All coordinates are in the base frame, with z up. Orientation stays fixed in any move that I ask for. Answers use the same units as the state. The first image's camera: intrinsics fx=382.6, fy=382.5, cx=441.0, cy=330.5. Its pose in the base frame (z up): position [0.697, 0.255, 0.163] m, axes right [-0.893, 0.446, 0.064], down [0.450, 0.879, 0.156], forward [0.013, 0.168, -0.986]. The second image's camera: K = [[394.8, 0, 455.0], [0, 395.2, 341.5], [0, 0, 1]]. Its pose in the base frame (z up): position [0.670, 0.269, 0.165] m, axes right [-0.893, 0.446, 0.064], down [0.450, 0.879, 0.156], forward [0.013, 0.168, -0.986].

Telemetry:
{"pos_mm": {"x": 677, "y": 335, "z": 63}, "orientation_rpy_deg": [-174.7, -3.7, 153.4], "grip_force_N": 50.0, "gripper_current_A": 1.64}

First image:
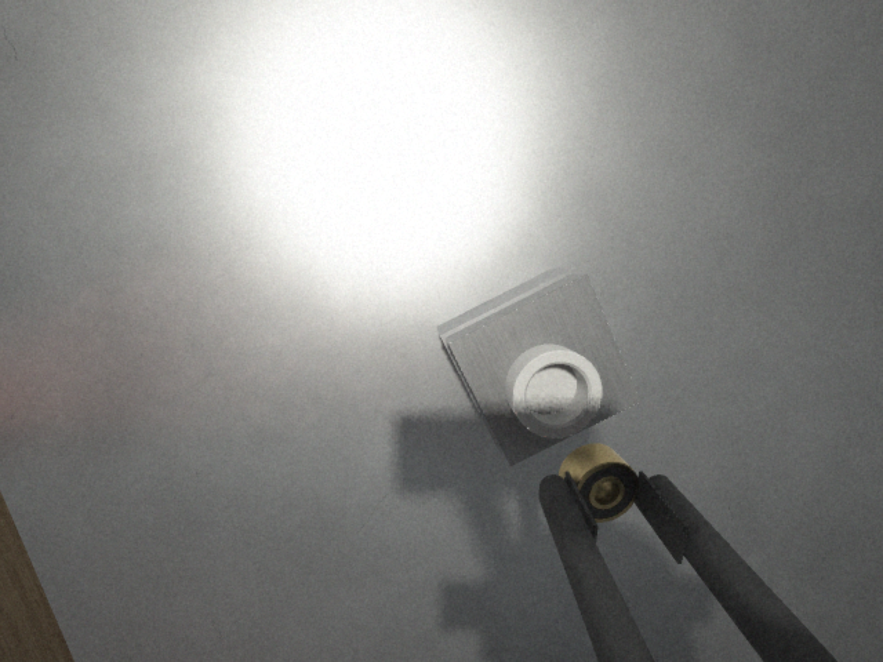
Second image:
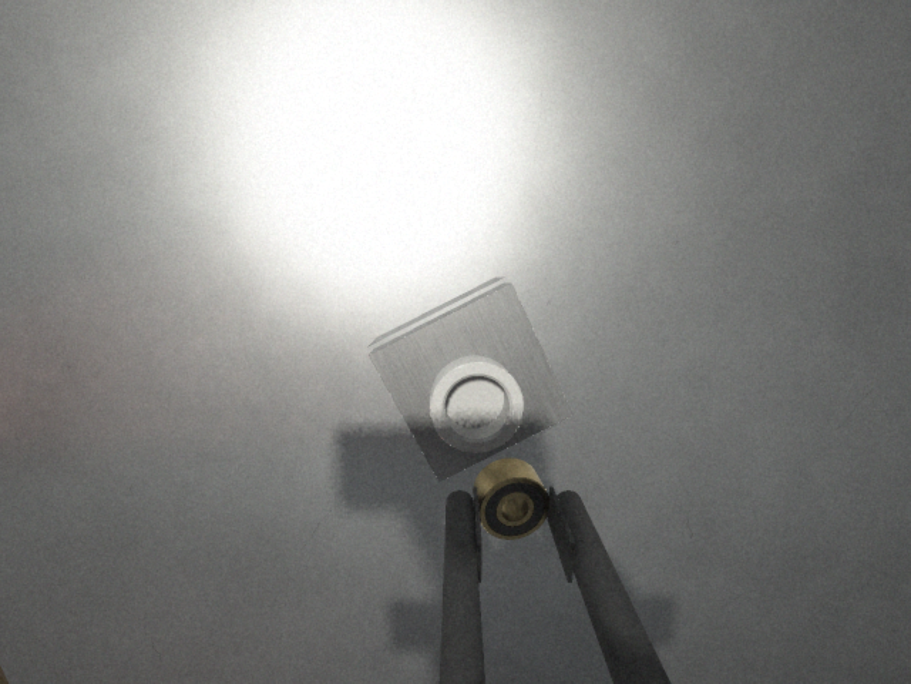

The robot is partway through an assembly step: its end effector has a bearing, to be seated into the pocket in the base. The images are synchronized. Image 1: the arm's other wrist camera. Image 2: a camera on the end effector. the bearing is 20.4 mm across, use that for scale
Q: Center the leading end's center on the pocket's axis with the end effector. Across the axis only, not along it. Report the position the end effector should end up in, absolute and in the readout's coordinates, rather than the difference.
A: {"x": 674, "y": 312, "z": 63}

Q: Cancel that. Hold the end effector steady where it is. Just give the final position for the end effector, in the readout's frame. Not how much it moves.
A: {"x": 677, "y": 335, "z": 63}
